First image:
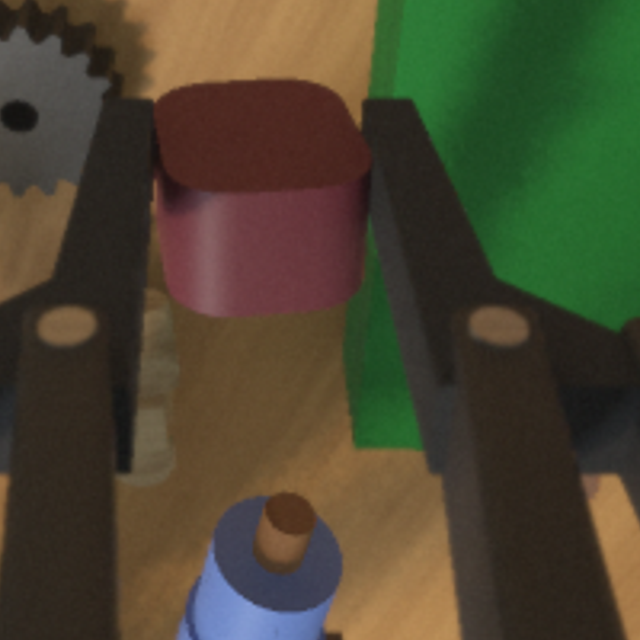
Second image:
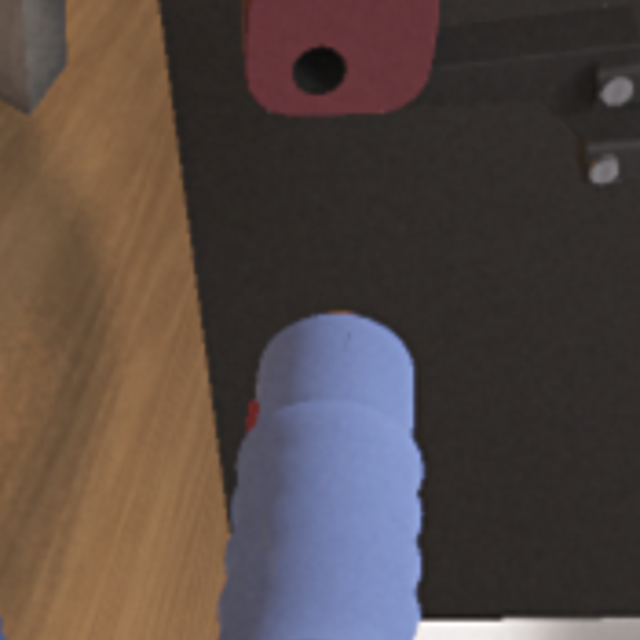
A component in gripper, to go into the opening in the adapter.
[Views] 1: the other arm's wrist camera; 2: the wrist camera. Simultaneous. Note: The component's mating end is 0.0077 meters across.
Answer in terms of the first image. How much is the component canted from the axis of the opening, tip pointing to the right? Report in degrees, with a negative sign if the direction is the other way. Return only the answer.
11

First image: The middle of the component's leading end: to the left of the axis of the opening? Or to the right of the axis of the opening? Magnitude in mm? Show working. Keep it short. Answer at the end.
Tip at (290, 513), opening at (283, 232)
Gap along the axis ≈ 47.5 mm
Pushed straight in, it lands at (302, 232)
Its miss has a component of 18.9 px to the right
Scale that way ≈ 8.13 px/mm
Offset = 18.9 / 8.13 = 2.3 mm
Final answer: 2.3 mm right

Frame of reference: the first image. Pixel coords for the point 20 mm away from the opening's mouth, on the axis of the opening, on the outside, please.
(279, 360)

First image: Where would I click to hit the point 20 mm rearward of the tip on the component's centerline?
(262, 597)

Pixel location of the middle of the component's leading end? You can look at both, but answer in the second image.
(338, 334)

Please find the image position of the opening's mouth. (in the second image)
(319, 71)

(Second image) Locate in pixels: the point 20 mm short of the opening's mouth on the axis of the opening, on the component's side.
(326, 169)

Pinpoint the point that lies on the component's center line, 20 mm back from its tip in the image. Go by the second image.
(330, 439)

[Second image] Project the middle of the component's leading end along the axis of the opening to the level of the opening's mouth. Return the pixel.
(320, 85)
